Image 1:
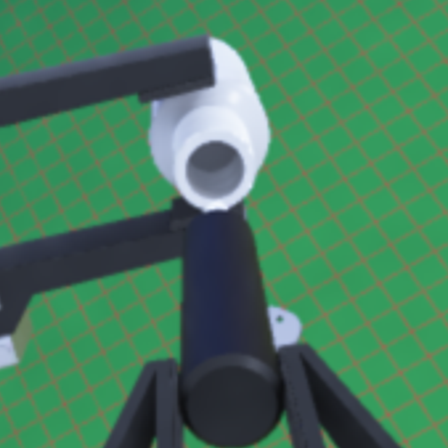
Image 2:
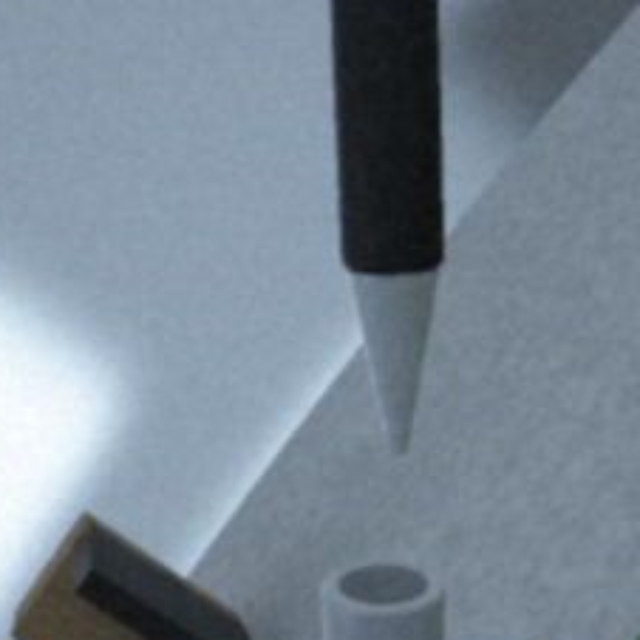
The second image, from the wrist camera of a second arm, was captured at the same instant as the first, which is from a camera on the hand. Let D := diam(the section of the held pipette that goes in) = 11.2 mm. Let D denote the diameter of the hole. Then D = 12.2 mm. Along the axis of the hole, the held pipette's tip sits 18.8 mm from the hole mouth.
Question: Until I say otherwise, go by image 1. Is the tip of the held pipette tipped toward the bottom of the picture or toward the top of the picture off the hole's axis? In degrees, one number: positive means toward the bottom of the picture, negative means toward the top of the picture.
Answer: 1.0
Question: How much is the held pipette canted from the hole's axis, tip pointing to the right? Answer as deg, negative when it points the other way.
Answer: 1.3
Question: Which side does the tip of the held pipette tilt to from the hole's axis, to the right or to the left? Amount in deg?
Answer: 1.3 deg right
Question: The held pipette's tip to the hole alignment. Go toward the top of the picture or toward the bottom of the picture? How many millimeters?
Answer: 2 mm up
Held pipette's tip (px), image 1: x=215, y=206
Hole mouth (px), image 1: x=215, y=170
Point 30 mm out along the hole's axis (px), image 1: x=222, y=211
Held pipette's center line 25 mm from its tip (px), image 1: x=218, y=245
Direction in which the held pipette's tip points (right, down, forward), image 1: [0.06, -0.42, 0.91]
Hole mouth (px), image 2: x=383, y=583
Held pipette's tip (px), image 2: x=398, y=452
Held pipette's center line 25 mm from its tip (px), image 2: x=392, y=252
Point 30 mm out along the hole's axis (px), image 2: x=381, y=363
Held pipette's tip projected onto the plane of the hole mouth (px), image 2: x=398, y=587
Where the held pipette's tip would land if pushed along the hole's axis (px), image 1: x=211, y=181
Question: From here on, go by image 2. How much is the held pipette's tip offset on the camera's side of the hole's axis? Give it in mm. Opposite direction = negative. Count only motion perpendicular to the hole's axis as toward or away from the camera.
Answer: 1
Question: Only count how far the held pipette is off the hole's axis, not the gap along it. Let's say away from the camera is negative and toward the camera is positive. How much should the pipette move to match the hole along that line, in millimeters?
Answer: -1 mm
